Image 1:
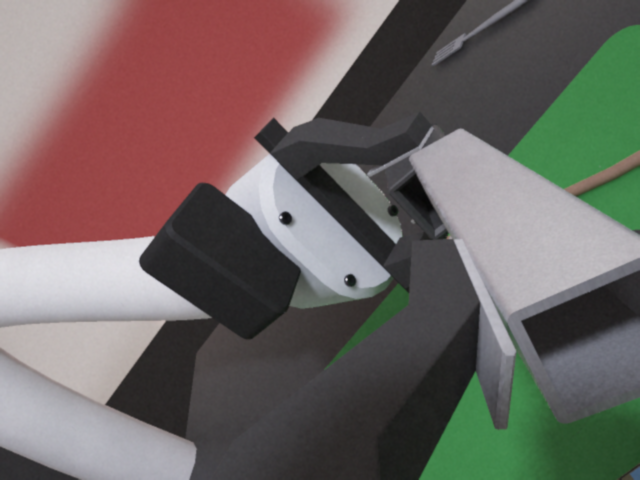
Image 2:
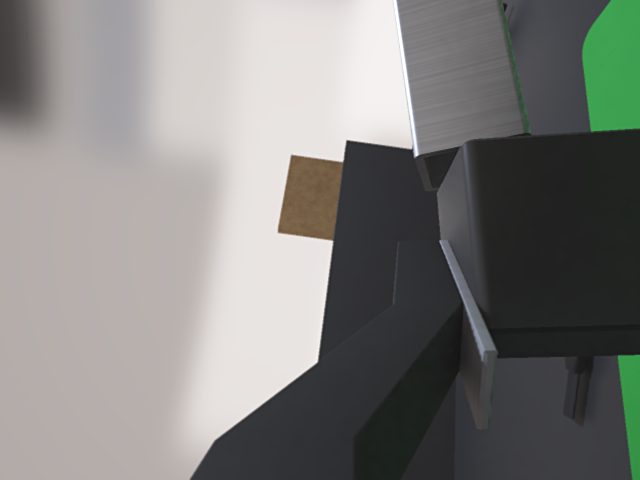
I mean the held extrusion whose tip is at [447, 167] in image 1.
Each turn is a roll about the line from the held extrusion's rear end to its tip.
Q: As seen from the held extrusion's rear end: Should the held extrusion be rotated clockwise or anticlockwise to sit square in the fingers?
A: clockwise
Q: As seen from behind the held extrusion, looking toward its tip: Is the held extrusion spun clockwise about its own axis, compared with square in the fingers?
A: no
